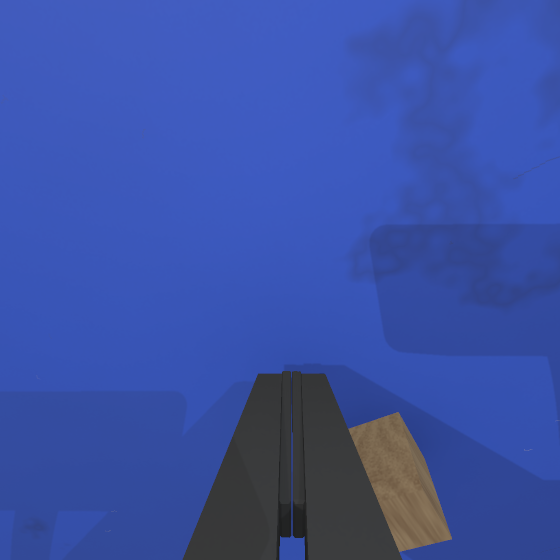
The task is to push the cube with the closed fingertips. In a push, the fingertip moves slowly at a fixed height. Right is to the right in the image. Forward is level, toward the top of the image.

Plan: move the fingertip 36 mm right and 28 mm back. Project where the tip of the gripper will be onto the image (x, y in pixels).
(412, 459)

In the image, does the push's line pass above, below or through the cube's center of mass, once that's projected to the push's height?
Above it

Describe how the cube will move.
It slides, and turns clockwise by about 30° (seen from above).
